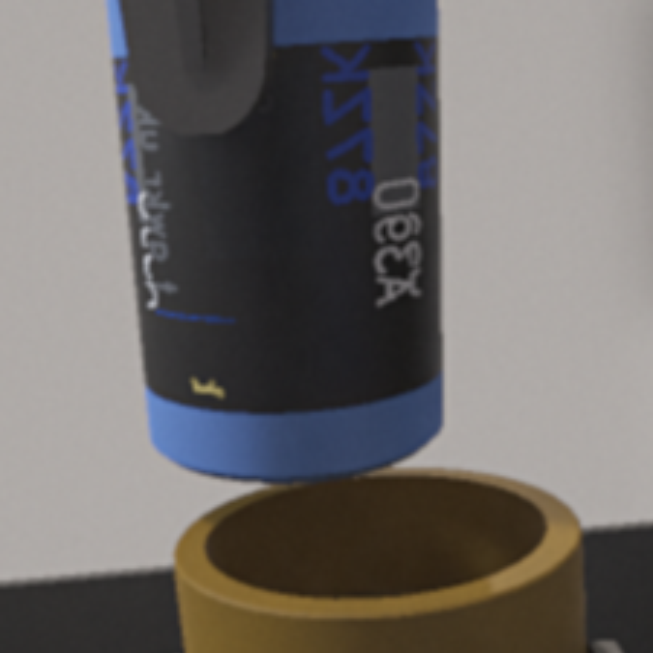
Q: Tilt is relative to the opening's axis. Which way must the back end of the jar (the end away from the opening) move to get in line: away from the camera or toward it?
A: Away from the camera
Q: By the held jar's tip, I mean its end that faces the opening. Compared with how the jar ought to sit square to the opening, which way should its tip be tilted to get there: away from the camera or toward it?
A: Toward it
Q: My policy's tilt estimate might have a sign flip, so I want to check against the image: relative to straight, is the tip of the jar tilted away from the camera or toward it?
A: The tip is tilted away from the camera.
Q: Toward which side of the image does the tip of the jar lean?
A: Left
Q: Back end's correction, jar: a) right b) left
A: b
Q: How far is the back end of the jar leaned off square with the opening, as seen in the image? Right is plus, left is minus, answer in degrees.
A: 2°
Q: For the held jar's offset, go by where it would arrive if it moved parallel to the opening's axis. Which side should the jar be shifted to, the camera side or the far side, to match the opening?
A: The camera side, 23.0 mm.
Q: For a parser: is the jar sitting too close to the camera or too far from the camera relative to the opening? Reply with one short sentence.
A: It is too far from the camera.
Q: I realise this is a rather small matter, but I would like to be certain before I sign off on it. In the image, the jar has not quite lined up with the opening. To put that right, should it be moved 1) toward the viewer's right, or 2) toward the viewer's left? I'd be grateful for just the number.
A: 1
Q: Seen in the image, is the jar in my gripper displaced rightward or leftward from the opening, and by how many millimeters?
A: Leftward, 10.8 mm
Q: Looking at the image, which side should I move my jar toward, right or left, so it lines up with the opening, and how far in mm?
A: Right, 10.8 mm
